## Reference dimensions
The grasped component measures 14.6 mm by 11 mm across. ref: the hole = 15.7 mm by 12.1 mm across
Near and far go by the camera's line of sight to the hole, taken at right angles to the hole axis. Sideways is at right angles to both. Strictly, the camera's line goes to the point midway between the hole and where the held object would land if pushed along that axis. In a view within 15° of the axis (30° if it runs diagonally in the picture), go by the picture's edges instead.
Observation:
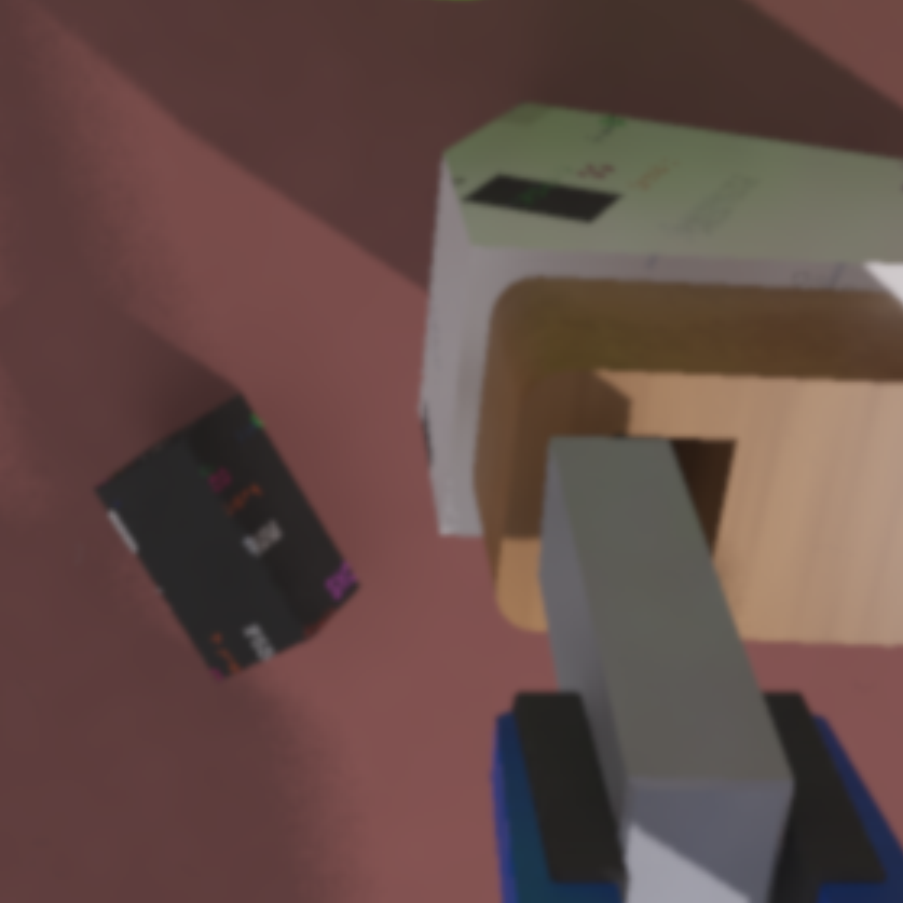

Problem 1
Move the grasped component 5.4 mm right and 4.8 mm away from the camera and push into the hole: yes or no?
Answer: No. Turn the grasped component 2.6° clockwise, as seen from its tail end. Then make that move, and push it straight in.
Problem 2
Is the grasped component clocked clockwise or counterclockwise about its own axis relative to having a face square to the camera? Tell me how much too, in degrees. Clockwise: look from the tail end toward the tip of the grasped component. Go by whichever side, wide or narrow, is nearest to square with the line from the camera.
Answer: clockwise, 18.9°
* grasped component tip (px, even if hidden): [600, 506]
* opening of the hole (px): [662, 510]
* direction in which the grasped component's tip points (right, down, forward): [0.04, -0.55, 0.84]
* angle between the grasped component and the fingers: 2.3°
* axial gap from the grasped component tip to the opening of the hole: 3.5 mm
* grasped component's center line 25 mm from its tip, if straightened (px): [645, 634]
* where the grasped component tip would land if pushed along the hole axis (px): [595, 490]
